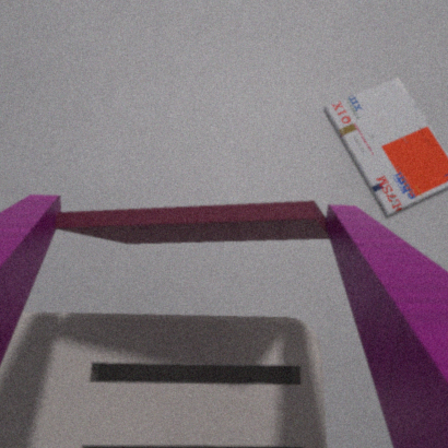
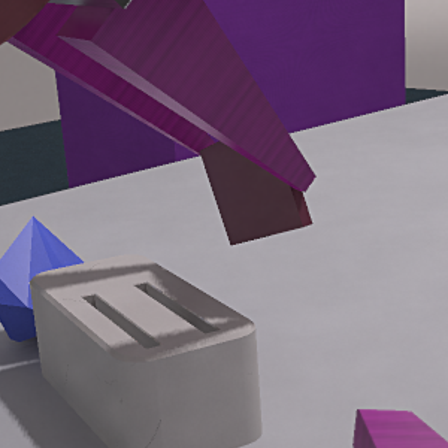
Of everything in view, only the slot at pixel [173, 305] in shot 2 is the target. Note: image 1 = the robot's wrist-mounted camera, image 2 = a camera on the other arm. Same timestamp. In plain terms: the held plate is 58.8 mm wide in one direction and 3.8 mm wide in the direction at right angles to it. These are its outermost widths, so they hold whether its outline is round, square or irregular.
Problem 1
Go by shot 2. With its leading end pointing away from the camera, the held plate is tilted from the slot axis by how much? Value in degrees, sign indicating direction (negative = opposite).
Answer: -15
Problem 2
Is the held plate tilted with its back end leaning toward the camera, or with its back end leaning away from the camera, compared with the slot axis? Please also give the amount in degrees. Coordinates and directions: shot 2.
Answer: 15° away
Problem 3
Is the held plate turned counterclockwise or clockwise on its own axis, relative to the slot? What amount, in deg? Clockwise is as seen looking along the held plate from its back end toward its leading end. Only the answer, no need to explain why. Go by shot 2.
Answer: 0°
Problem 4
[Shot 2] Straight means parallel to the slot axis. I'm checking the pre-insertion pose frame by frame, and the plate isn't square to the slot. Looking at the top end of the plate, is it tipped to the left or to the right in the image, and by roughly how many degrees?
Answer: To the left, about 14°
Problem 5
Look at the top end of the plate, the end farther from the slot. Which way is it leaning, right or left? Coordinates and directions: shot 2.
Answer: Left
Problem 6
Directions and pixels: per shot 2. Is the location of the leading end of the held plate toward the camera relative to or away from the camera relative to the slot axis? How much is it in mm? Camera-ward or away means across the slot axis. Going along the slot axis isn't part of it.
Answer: 10.3 mm away
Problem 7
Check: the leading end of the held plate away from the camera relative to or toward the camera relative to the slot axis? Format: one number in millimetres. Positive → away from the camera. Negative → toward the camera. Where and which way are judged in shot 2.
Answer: 10.3
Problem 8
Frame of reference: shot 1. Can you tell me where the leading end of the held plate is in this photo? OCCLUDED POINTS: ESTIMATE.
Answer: [224, 235]
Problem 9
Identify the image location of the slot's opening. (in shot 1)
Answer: [197, 374]
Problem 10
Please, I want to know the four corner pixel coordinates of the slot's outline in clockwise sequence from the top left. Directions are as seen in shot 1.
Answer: [91, 363], [300, 366], [301, 385], [89, 382]
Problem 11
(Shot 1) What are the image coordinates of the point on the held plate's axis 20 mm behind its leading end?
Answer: [201, 225]
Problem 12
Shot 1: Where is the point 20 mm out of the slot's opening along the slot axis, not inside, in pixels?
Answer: [198, 376]
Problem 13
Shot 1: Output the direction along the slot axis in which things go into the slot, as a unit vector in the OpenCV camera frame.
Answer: [-0.07, 0.40, 0.92]
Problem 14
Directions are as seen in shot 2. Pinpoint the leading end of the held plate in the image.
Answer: [268, 235]
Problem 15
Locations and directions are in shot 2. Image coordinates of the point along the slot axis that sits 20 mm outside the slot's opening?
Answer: [168, 250]
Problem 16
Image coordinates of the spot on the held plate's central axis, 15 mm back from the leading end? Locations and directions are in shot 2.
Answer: [255, 195]
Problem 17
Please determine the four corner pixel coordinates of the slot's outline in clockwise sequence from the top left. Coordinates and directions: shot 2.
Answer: [133, 284], [145, 281], [219, 329], [205, 333]
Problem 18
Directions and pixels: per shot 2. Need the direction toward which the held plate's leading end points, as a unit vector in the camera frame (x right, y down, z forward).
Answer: [0.31, 0.95, 0.07]
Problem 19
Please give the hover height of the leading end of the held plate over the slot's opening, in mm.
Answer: 19.5
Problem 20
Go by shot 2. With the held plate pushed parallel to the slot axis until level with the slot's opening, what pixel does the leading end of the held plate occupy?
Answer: [271, 288]
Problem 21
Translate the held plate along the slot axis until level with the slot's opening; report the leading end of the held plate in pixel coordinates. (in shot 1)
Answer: [220, 248]
